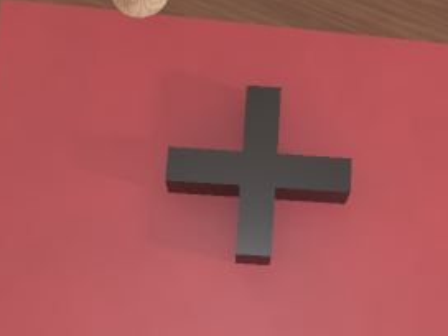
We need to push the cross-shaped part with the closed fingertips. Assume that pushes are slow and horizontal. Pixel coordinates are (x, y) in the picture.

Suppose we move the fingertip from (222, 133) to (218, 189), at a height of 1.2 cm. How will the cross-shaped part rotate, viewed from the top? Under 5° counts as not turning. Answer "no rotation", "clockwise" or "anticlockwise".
anticlockwise
